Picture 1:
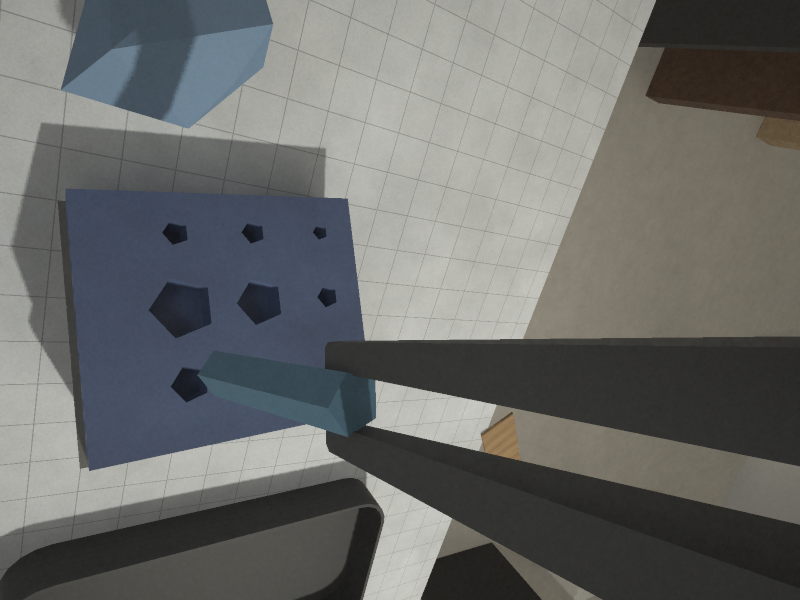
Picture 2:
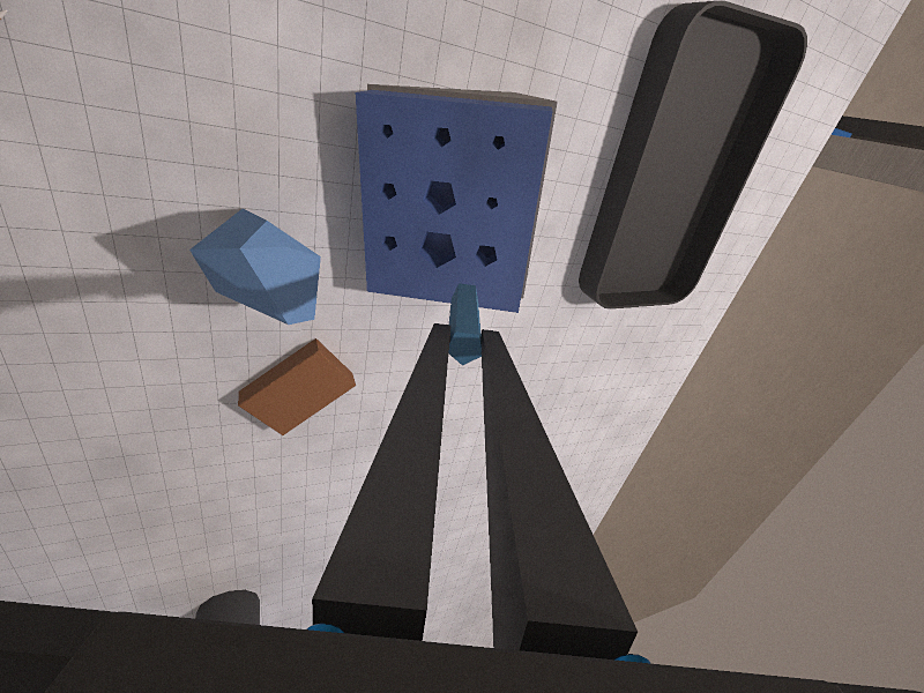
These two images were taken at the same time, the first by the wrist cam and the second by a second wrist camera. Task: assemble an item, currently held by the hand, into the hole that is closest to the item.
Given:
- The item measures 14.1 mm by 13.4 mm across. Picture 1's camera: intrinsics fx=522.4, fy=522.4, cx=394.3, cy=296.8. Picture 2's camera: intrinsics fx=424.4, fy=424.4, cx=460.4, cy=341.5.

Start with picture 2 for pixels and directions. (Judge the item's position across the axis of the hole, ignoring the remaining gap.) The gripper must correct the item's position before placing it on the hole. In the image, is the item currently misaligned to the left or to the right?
To the left

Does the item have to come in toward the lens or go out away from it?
in

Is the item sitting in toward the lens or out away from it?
out

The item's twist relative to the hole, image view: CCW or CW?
CW

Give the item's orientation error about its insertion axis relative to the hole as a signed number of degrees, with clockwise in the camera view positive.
3°

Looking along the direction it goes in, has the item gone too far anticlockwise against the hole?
No

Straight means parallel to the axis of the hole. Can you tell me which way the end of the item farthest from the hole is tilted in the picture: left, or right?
Right

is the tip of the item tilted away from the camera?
yes

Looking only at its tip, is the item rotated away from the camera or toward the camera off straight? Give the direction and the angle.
Away from the camera, 12°

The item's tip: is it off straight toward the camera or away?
Away, by 12°.
